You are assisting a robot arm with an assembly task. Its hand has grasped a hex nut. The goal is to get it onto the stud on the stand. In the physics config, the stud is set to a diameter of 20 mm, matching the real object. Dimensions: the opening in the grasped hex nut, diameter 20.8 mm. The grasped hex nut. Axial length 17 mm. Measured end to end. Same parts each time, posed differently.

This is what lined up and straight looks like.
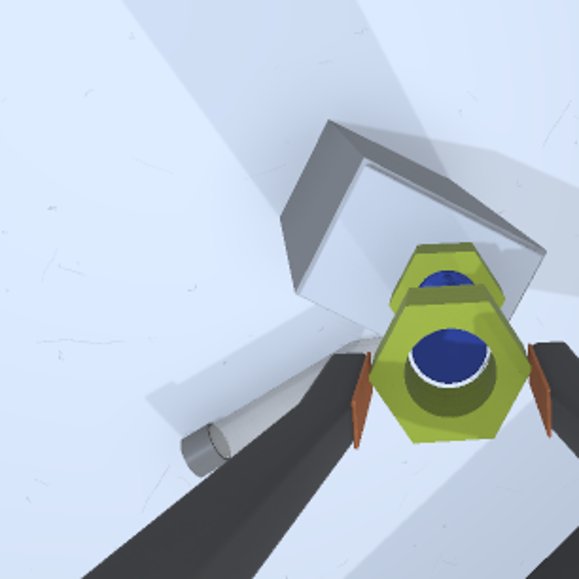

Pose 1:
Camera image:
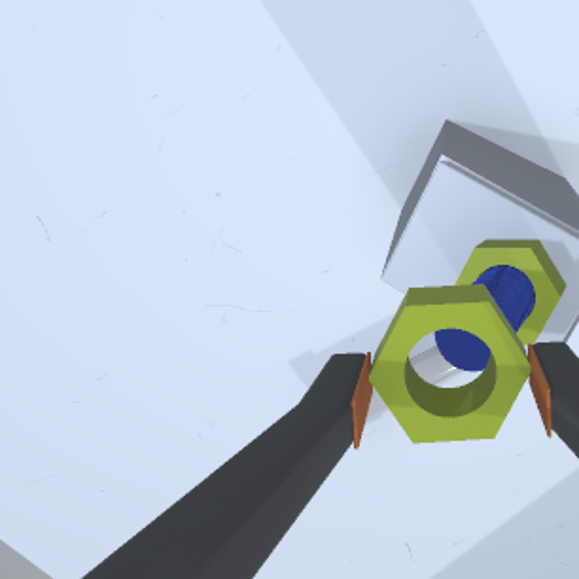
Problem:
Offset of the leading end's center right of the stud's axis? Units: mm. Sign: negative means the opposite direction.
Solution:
-3
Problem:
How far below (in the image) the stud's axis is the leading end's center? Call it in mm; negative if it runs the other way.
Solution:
1
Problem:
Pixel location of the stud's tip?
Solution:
(468, 336)

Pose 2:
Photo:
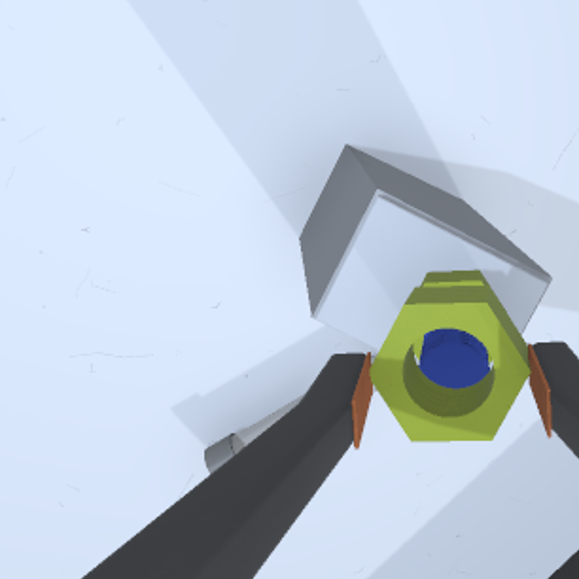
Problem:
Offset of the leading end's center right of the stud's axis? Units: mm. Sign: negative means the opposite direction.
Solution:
0
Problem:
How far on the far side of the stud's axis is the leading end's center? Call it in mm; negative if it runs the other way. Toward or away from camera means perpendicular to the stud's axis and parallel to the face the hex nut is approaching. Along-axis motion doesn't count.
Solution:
-11
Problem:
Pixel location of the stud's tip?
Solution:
(453, 378)
